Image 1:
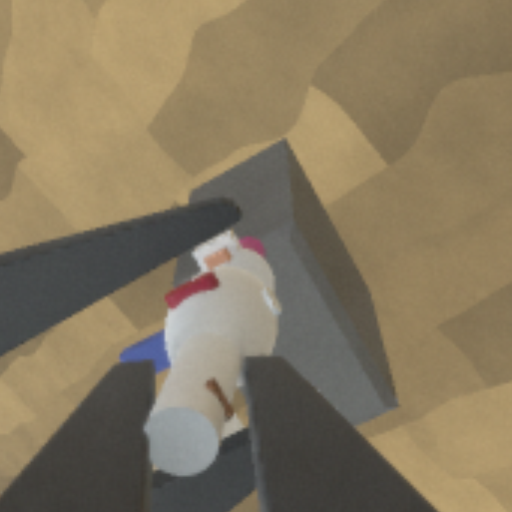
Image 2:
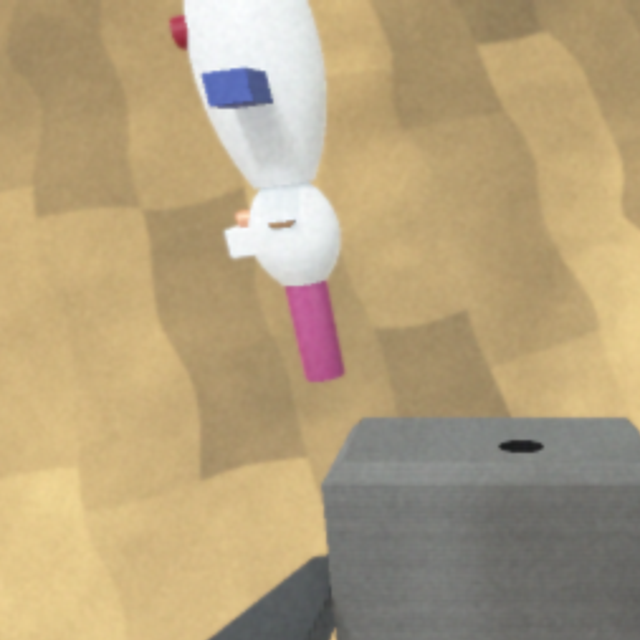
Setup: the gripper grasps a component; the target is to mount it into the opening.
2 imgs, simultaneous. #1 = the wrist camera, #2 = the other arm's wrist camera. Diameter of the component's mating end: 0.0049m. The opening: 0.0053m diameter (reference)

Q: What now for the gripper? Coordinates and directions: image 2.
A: Swing the component's rear end 7 degrees right, pivoting on its tip. Move the component 22.7 mm right and 9.5 mm toward the camera. Then guide it straight in.
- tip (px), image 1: (249, 252)
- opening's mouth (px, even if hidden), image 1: (279, 376)
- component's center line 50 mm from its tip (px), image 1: (201, 384)
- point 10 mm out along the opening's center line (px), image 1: (281, 405)
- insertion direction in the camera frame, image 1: [0.03, -0.48, 0.88]
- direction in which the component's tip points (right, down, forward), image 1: [0.13, -0.40, 0.91]
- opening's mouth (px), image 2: (521, 446)
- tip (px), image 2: (325, 376)
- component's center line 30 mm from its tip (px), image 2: (264, 91)
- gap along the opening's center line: 6.4 mm
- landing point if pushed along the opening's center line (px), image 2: (330, 428)
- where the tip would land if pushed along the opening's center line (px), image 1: (249, 237)
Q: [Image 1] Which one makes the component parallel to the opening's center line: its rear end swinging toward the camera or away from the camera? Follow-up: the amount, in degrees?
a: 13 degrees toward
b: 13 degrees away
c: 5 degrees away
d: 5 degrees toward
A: c
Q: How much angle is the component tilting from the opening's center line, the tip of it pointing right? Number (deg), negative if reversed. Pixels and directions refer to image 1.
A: +5
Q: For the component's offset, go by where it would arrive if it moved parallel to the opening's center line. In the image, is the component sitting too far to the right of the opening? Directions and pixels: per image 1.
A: No
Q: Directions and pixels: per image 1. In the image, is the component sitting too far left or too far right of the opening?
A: Left
